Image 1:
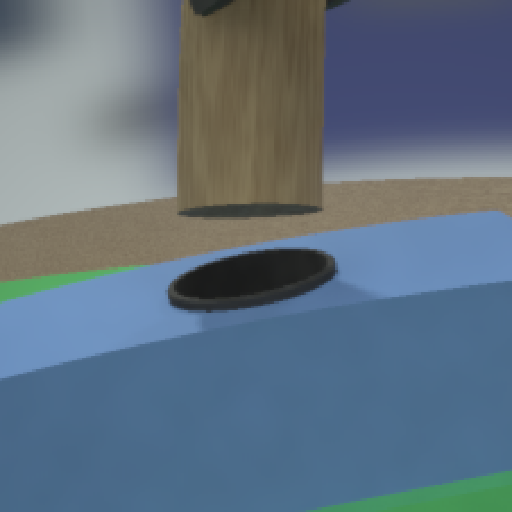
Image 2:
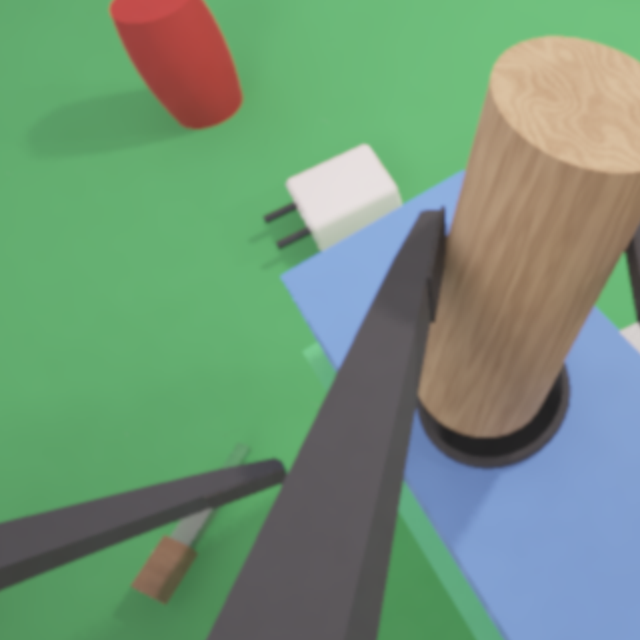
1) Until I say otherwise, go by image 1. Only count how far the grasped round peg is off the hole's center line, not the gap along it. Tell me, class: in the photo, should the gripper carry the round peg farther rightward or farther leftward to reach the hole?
It should carry it farther leftward.
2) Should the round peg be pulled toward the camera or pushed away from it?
pushed
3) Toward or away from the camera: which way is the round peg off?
Toward the camera
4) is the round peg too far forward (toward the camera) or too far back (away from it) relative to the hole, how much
too far forward, 2.5 mm
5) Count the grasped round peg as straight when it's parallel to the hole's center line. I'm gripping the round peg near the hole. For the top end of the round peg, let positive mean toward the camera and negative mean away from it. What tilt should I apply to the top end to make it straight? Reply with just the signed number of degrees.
17
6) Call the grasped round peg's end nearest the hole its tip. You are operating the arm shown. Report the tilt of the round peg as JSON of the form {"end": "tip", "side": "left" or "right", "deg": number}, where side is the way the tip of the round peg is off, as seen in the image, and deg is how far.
{"end": "tip", "side": "left", "deg": 9}
